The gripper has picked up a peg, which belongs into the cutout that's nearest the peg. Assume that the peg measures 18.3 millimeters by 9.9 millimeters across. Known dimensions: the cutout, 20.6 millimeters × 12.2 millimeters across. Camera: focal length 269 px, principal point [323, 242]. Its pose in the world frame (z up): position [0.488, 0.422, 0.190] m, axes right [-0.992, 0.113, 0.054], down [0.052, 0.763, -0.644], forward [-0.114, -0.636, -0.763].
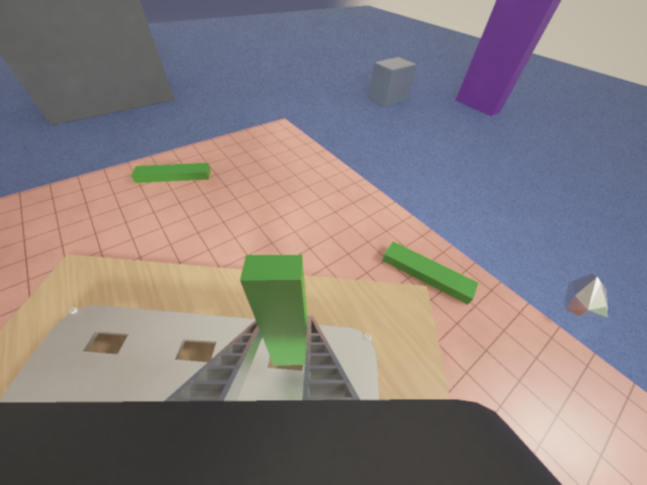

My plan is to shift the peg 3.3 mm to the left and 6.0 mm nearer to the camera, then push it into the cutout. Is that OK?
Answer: Not yet. That move goes the wrong way. Tilt the peg's top 2 degrees to the right and 3 degrees nearer to the camera, pivoting on its tip. Roll it 5 degrees clockwise, as seen from its top. Shift the peg 3.3 mm to the left and 6.0 mm further from the camera. Then push it straight in.

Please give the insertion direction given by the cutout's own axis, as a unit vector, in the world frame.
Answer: [0.00, 0.00, -1.00]

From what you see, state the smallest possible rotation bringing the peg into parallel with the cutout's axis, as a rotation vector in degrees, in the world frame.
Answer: [-2, -3, 0]

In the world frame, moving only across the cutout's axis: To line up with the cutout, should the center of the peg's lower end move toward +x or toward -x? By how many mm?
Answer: +x, 3.9 mm

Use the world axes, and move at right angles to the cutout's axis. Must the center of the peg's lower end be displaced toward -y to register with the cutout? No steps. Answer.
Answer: Yes
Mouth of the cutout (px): [286, 358]
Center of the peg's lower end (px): [292, 355]
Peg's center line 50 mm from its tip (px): [281, 307]
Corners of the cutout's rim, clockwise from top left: [271, 346], [305, 349], [302, 370], [267, 367]
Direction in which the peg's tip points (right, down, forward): [-0.01, 0.67, 0.74]
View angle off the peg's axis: 20 degrees
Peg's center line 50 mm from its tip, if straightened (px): [287, 312]
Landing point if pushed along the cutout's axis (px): [293, 367]
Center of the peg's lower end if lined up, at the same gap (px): [284, 344]
